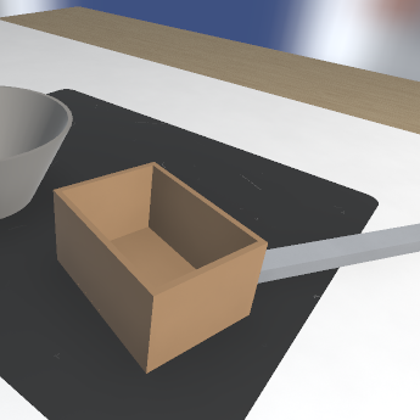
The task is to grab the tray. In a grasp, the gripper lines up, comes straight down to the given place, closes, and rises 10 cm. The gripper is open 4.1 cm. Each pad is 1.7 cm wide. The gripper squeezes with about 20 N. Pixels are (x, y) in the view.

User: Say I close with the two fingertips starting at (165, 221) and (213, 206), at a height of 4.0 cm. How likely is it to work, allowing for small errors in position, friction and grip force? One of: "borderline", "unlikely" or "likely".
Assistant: likely
